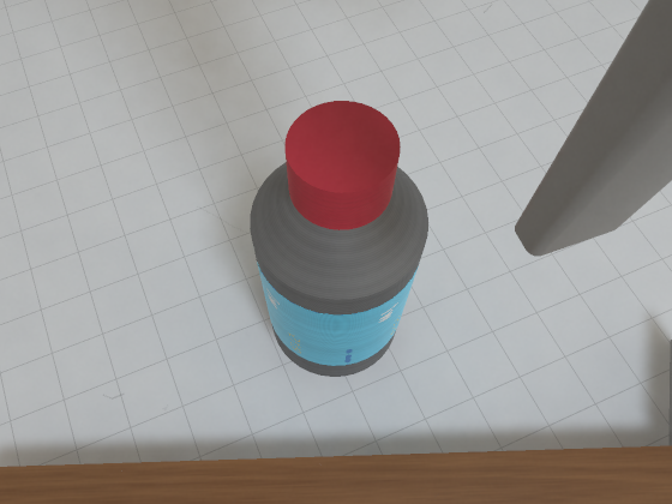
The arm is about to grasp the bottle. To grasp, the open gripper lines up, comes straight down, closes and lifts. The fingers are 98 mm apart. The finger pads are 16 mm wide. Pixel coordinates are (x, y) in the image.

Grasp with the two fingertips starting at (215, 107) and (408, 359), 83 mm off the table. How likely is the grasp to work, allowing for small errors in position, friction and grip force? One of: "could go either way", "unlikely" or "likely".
could go either way
